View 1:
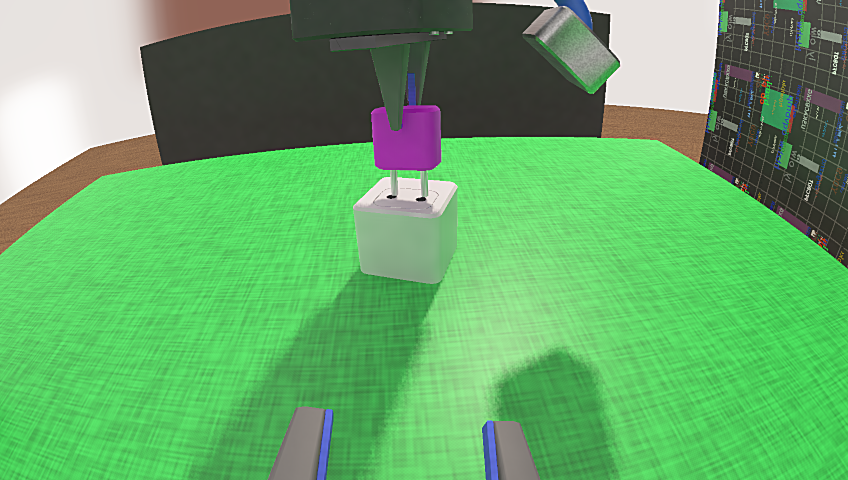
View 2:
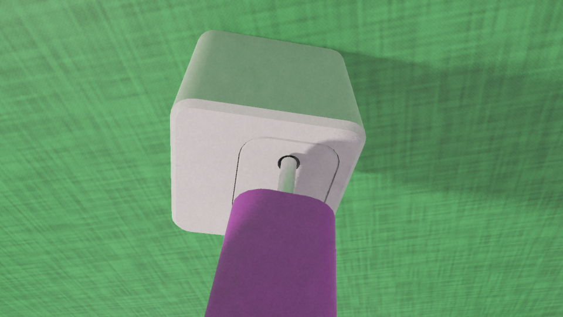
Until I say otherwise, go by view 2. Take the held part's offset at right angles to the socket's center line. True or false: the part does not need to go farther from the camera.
False
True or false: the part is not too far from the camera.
True
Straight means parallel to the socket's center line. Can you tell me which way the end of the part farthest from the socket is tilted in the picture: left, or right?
Left
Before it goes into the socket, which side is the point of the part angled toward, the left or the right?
It's angled toward the right.
